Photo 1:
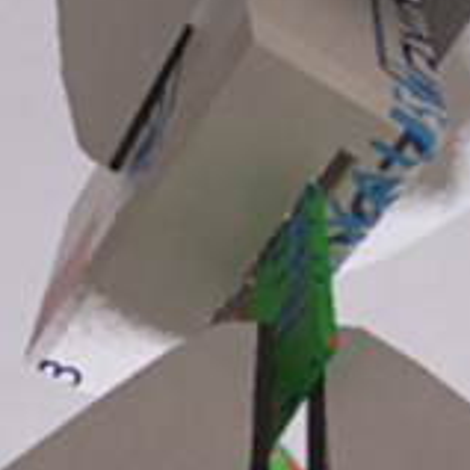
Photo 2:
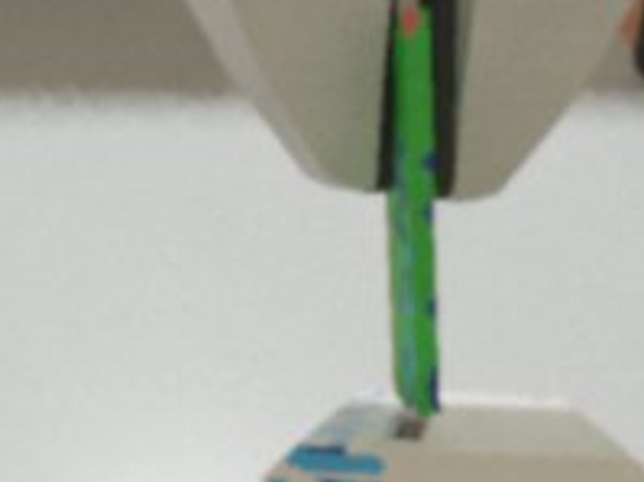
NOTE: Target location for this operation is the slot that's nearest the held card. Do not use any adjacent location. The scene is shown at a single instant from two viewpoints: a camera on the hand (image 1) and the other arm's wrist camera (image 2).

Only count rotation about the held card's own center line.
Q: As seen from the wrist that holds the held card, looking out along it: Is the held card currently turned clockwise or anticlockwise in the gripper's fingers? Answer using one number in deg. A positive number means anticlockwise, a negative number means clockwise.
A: -23
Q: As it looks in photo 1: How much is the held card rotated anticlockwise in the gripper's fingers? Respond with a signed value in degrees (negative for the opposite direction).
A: -23
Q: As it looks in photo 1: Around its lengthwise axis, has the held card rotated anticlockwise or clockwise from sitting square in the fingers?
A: clockwise
